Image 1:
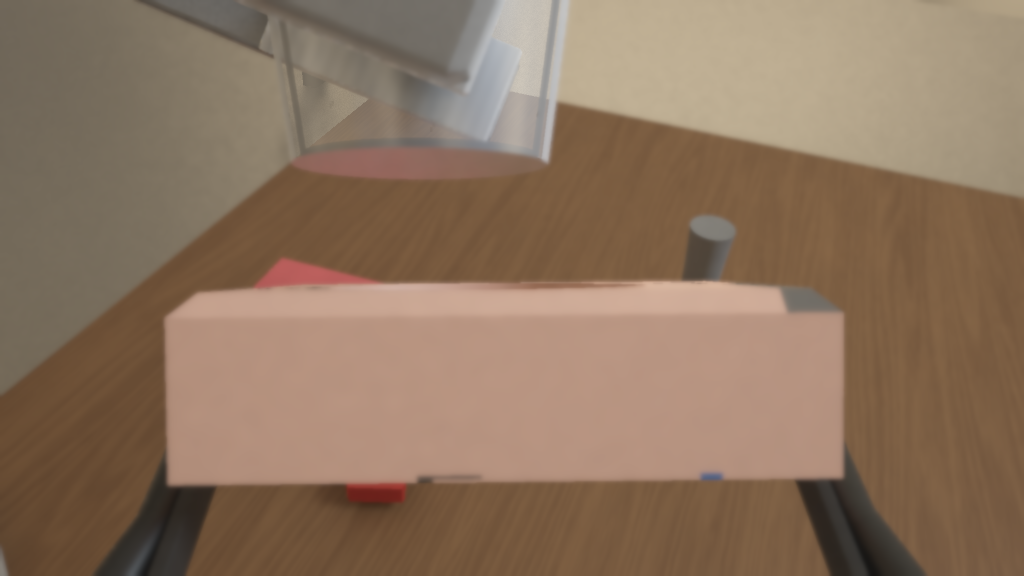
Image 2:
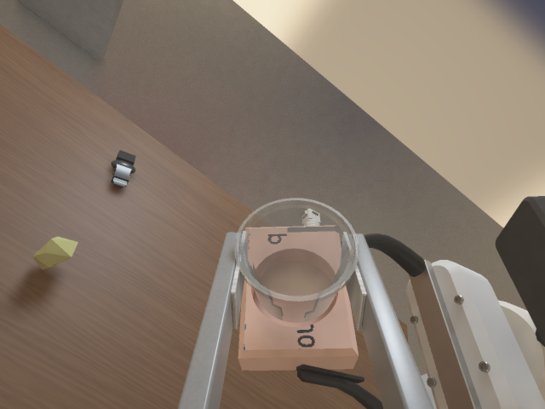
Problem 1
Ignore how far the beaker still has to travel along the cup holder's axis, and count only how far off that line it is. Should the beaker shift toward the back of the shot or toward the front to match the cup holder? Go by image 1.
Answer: Toward the front
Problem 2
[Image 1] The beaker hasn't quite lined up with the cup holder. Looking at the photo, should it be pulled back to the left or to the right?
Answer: It should be pulled back to the right.
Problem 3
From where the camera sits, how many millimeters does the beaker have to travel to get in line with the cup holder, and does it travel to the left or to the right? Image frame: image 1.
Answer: 7.2 mm, to the right
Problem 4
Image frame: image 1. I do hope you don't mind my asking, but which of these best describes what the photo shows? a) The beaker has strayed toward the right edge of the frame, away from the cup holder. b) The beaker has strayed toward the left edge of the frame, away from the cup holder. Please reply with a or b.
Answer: b
